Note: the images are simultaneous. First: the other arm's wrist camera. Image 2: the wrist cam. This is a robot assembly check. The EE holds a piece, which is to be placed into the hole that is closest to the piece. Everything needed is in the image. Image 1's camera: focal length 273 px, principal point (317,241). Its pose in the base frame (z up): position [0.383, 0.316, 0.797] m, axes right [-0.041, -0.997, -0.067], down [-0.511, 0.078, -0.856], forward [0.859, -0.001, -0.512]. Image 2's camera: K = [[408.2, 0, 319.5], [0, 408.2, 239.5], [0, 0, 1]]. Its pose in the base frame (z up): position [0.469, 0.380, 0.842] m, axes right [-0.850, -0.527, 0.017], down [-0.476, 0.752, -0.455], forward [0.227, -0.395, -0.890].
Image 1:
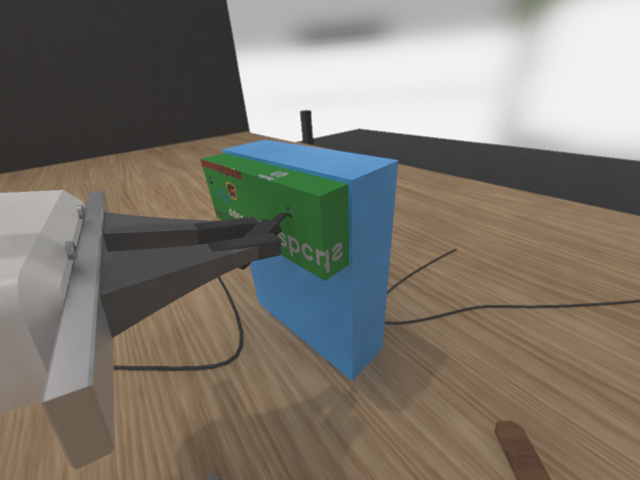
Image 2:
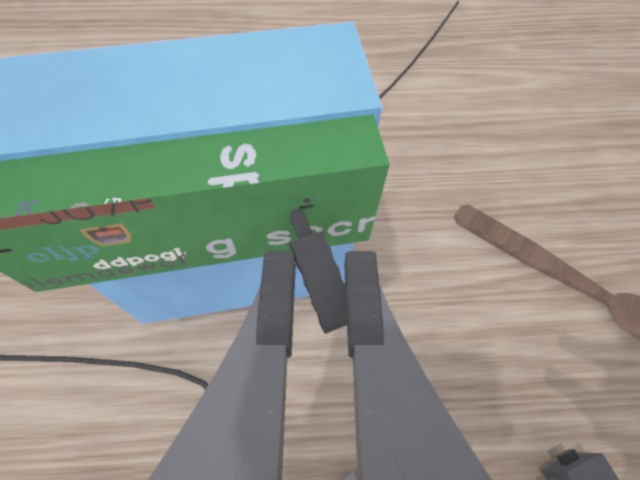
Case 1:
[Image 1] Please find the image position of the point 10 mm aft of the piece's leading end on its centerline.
(271,225)
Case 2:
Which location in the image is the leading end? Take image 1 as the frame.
(283,213)
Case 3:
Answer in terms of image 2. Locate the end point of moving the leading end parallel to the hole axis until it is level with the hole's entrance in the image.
(294,208)
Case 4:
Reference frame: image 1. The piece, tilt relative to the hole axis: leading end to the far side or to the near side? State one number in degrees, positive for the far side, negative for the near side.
+4
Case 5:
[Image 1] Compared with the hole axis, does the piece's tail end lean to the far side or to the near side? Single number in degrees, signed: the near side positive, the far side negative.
+4
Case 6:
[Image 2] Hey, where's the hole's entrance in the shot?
(306,206)
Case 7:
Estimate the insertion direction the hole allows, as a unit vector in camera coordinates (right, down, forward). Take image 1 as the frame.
[0.71, -0.40, 0.58]
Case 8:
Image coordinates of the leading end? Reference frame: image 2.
(294,210)
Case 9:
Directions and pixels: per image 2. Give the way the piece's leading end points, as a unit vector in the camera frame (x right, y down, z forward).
[-0.37, -0.91, 0.21]
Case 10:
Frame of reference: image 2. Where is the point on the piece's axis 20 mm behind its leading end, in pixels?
(320,274)
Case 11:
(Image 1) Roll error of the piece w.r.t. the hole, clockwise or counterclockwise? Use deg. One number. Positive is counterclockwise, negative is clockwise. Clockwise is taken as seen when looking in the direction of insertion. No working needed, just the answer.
0
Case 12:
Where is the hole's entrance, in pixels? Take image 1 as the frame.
(289,215)
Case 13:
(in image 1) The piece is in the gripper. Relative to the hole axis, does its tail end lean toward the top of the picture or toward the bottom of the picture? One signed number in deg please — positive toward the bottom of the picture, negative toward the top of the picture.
+17
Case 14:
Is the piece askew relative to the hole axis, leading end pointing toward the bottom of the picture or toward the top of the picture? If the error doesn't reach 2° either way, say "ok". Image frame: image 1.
Up
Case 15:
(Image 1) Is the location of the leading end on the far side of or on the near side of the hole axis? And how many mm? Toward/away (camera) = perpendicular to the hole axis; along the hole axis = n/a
3.1 mm to the far side
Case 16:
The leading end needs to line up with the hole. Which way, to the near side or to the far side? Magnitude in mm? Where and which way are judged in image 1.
3.1 mm to the near side
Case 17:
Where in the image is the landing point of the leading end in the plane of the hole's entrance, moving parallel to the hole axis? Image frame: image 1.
(284,213)
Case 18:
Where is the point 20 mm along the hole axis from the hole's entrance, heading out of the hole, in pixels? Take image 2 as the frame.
(319,269)
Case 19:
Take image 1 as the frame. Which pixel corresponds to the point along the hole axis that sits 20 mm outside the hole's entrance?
(254,230)
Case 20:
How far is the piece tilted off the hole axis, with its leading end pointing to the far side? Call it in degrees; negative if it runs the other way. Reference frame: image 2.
-14
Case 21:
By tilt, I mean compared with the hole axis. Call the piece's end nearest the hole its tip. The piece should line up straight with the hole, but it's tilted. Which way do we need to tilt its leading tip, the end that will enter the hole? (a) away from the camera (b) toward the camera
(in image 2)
a
